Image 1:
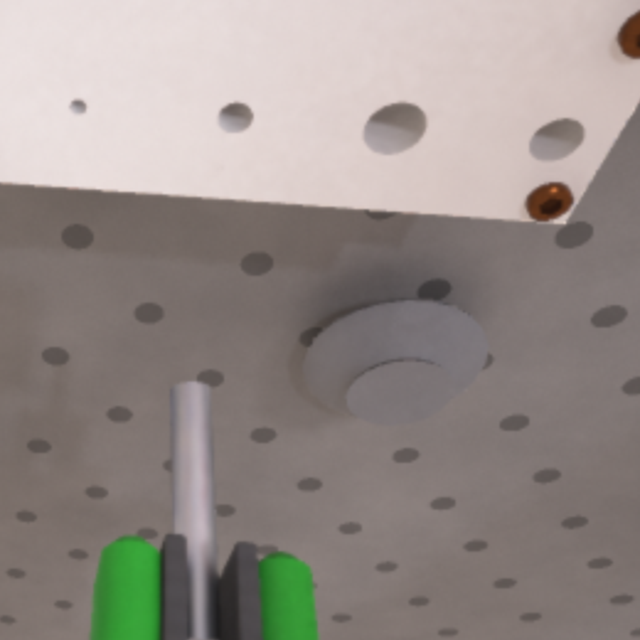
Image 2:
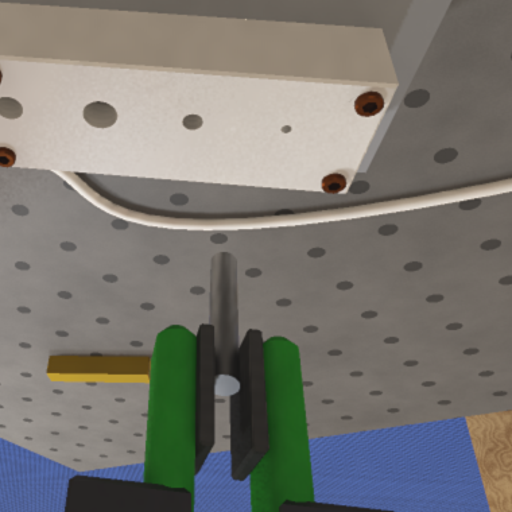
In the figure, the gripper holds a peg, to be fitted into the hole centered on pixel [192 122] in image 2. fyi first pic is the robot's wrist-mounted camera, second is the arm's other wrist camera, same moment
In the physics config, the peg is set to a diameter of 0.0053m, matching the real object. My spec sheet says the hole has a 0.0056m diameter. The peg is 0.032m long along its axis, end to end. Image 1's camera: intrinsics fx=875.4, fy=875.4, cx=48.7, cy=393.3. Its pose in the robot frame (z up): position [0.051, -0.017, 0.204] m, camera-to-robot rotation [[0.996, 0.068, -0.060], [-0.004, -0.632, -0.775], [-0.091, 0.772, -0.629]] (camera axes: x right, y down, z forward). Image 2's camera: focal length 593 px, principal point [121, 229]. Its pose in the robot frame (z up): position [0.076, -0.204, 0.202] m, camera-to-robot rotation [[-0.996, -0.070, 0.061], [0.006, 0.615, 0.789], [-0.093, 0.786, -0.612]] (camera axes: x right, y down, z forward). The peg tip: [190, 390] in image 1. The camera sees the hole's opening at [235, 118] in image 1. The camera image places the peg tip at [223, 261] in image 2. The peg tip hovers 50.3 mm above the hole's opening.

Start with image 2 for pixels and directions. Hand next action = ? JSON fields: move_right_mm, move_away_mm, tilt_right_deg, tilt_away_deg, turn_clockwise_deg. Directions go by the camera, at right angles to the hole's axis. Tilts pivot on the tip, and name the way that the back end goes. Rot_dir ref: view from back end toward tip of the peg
{"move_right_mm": -7.4, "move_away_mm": 6.8, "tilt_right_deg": 1, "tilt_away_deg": 16, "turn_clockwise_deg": 0}
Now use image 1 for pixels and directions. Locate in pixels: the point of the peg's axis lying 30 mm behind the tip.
[197, 627]
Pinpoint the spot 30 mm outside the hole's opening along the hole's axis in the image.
[244, 244]
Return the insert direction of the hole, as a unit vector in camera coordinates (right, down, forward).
[0.09, -0.77, 0.63]
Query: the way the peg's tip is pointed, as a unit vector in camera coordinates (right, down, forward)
[0.04, -0.91, 0.40]
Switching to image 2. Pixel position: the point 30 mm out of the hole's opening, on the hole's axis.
[190, 207]
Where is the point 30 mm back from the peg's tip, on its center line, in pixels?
[223, 377]
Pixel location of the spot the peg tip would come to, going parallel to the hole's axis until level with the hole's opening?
[221, 101]
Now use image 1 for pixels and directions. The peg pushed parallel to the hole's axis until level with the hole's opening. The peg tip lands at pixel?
[187, 156]
